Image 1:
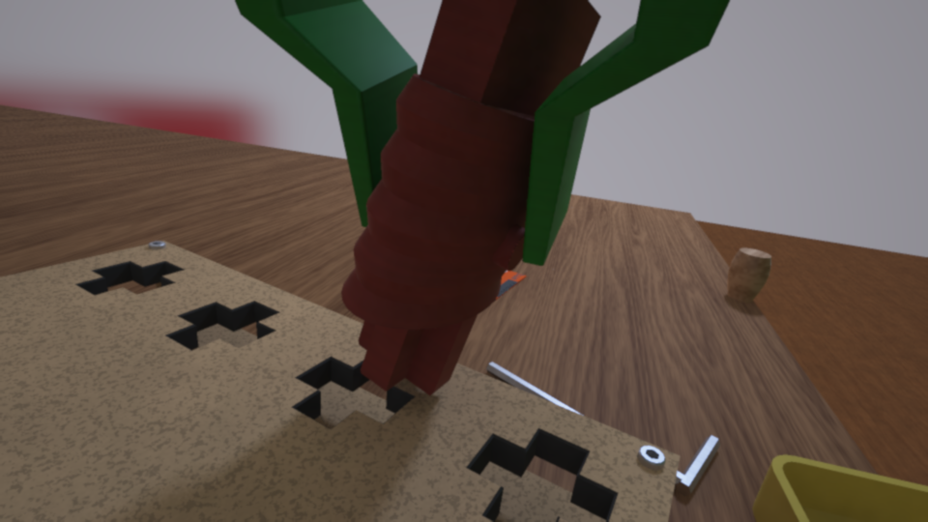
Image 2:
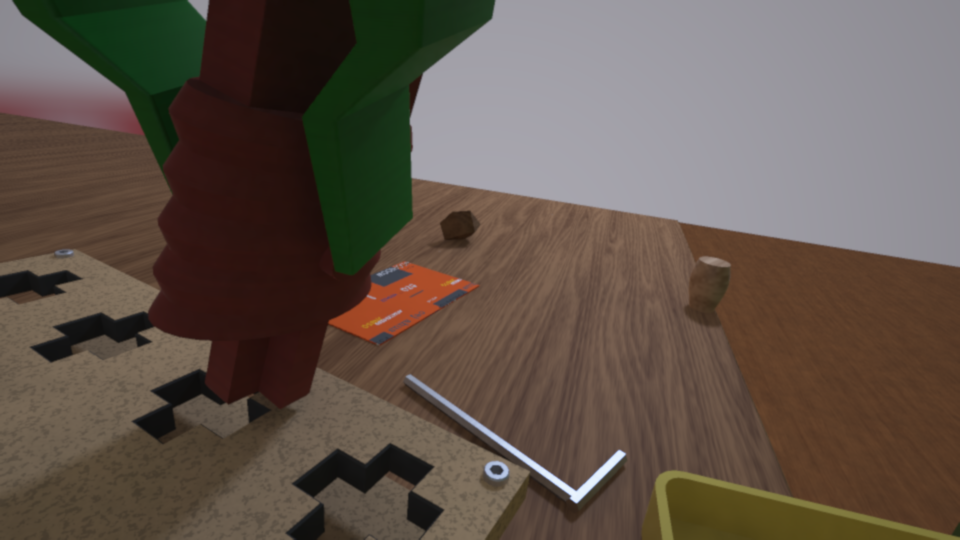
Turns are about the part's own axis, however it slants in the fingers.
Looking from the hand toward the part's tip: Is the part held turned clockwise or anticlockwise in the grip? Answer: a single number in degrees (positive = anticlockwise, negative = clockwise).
-8.1

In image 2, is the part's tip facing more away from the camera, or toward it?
Away
